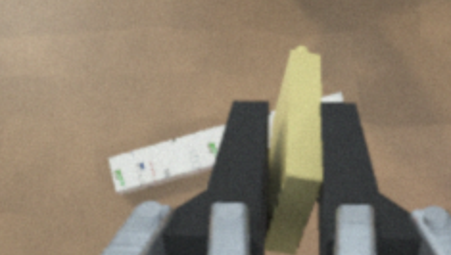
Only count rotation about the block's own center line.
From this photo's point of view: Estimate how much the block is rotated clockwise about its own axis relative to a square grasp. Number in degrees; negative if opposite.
12
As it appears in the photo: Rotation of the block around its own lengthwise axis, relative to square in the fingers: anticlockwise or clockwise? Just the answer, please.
Clockwise
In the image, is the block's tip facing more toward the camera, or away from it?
Away
